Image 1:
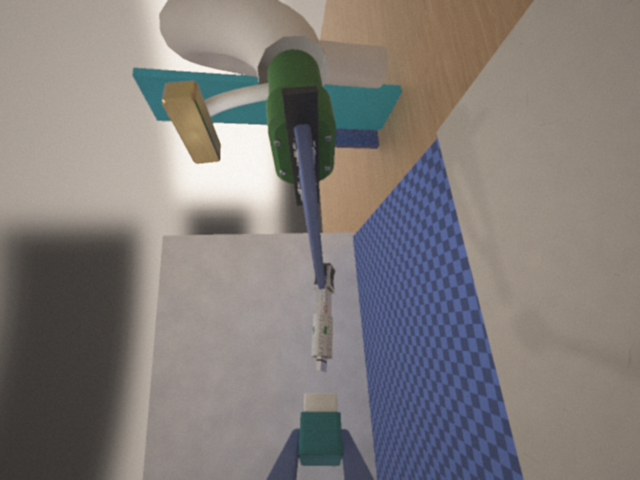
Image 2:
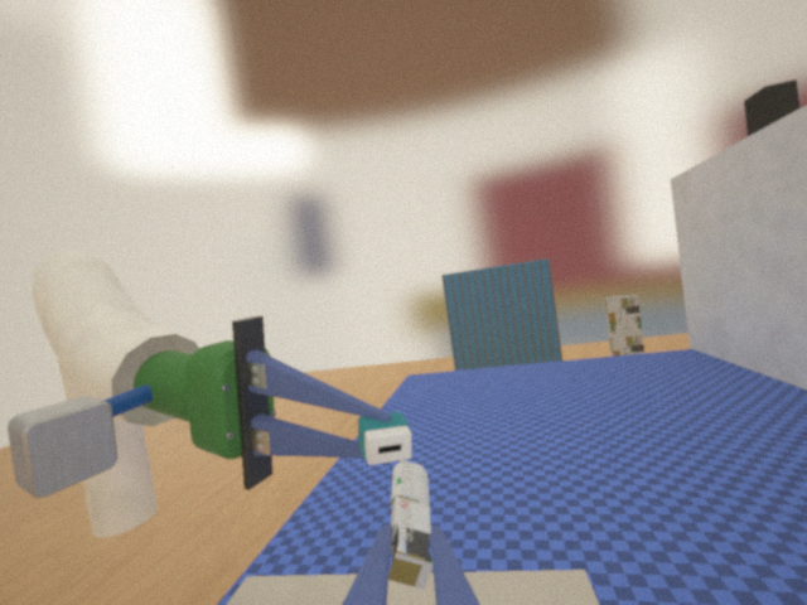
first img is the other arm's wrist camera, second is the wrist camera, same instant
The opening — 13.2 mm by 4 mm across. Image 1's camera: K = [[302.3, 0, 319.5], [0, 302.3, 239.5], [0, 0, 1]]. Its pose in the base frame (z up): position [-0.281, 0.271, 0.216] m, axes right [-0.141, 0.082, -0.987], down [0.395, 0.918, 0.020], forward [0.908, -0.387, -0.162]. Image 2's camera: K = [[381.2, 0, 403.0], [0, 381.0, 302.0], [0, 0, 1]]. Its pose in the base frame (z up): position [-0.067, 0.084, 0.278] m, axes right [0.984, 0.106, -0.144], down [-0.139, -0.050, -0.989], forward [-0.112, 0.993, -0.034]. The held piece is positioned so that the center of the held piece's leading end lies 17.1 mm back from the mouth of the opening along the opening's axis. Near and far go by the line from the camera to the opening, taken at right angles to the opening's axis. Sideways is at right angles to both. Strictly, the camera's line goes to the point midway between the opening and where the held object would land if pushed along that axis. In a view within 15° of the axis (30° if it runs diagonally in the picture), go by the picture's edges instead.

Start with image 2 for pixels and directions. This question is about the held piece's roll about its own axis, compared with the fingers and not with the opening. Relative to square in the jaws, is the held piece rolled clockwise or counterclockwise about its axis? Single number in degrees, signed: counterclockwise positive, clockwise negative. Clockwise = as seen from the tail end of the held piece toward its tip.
-17

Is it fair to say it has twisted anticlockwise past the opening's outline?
No

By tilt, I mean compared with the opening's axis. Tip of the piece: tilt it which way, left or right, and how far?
16° to the left

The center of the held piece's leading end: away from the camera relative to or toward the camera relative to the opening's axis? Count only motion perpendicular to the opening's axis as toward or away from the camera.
Away
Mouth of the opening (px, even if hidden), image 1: (320, 400)
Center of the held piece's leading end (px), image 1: (321, 371)
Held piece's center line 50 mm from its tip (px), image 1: (324, 286)
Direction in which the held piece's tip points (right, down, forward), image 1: [-0.04, 0.88, -0.47]
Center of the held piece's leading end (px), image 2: (410, 464)
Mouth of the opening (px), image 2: (390, 448)
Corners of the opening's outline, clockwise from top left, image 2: (378, 447), (401, 443), (401, 450), (378, 454)
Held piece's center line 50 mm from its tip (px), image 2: (410, 541)
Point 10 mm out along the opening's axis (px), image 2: (394, 458)
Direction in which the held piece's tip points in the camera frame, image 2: [0.02, -0.17, 0.99]
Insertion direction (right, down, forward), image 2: [-0.27, -0.13, 0.95]
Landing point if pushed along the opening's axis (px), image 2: (401, 447)
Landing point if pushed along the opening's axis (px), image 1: (321, 404)

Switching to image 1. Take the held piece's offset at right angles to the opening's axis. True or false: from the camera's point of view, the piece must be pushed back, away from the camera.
False
